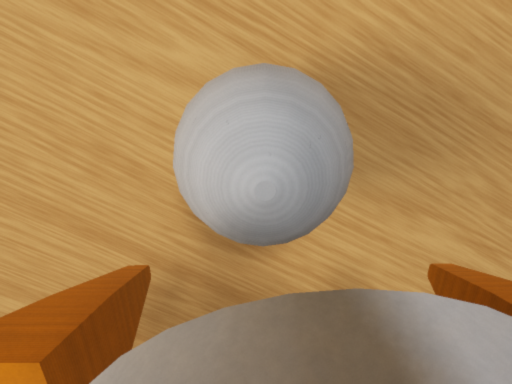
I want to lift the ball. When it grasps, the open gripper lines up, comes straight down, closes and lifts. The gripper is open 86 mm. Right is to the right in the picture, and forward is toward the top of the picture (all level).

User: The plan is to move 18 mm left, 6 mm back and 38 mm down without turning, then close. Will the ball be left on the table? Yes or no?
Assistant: Yes

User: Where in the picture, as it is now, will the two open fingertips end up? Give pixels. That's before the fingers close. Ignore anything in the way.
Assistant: (137, 227) and (338, 226)
